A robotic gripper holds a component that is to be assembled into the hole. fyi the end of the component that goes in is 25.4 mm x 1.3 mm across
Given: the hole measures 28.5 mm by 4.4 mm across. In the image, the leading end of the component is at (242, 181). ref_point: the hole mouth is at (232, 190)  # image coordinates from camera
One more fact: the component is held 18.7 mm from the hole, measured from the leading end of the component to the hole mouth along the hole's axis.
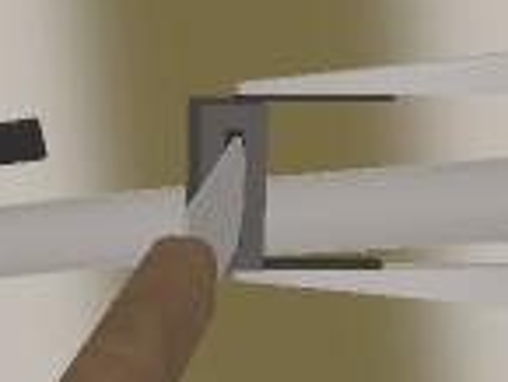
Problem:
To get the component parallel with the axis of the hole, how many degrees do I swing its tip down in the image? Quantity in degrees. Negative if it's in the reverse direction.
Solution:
12
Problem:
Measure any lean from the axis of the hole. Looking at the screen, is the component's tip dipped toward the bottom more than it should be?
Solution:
No
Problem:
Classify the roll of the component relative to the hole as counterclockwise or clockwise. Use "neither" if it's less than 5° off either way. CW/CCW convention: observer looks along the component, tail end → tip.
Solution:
neither
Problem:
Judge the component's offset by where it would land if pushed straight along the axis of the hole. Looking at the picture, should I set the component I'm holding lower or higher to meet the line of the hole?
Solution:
lower
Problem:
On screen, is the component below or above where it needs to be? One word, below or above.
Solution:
above
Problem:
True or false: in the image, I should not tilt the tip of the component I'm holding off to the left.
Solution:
False
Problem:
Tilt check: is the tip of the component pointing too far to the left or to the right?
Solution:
right
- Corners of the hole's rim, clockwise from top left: (225, 130), (243, 130), (240, 248), (222, 248)
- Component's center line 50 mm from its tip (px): (196, 259)
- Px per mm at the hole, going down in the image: 4.1
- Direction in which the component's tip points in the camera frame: [0.29, -0.45, 0.84]
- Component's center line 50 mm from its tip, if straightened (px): (273, 210)
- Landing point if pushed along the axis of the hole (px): (233, 172)
